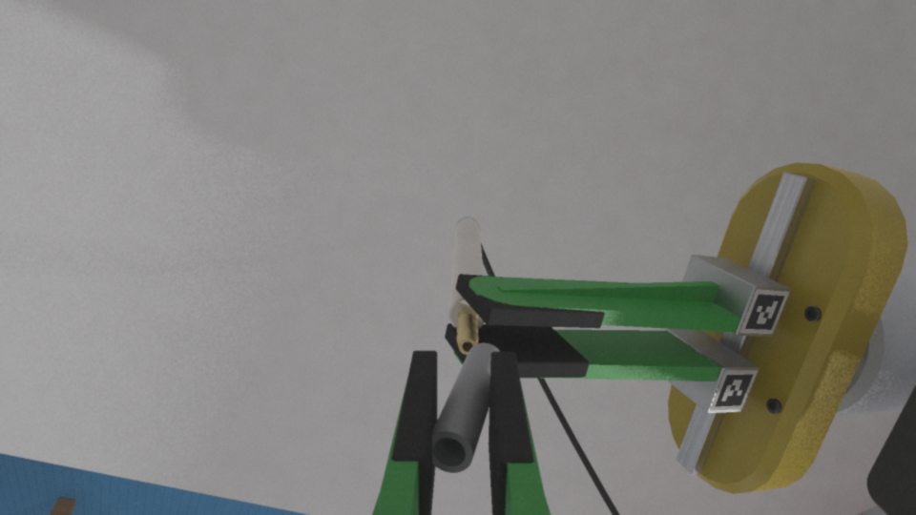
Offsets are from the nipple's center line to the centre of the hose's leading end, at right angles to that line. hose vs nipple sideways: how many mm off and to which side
4.4 mm, right

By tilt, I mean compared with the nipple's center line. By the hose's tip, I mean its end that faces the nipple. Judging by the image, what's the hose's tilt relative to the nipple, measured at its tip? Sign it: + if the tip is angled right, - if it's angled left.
12°

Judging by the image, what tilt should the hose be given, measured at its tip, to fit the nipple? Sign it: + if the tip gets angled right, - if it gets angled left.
-12°

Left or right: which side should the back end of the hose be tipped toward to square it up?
Right
